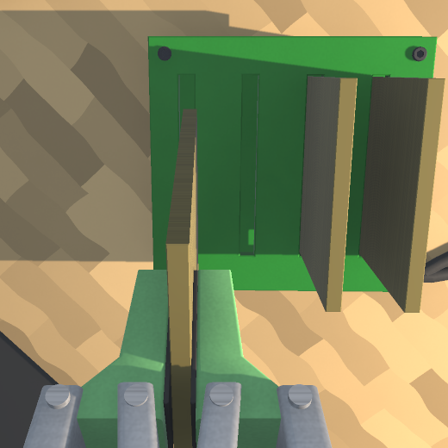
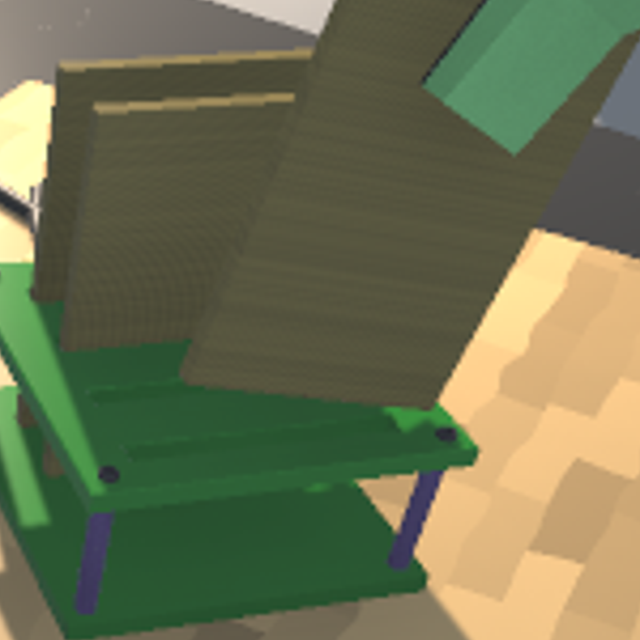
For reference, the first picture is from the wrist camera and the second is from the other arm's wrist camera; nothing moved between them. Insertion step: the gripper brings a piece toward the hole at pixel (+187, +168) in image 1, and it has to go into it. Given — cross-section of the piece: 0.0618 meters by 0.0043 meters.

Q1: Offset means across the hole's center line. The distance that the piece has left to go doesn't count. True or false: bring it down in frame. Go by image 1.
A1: False
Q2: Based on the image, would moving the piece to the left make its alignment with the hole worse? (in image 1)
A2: No
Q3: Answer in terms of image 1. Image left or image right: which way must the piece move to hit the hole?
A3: Image left
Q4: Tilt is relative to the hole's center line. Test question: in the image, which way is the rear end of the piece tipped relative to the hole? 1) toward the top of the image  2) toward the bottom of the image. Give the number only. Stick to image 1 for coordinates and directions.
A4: 2
